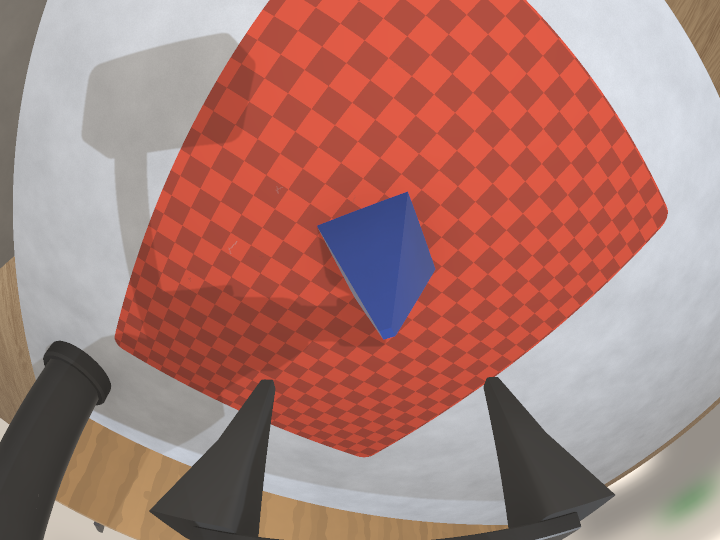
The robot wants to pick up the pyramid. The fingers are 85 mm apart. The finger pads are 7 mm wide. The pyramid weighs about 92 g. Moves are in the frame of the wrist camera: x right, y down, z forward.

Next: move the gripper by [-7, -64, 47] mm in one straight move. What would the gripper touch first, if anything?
Nothing

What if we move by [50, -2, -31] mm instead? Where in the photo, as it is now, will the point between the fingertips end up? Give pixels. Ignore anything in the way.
[535, 400]

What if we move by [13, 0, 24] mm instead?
[407, 368]
